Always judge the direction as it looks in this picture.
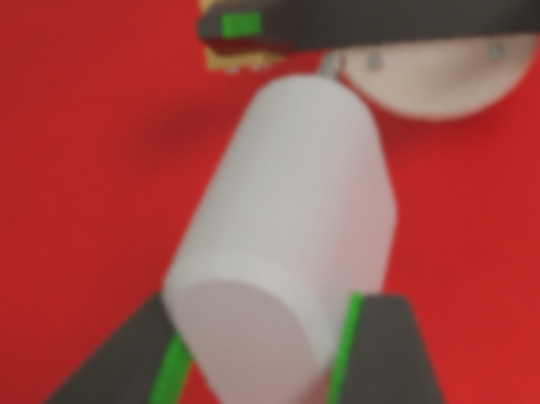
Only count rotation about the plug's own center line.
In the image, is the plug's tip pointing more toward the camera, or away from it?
away
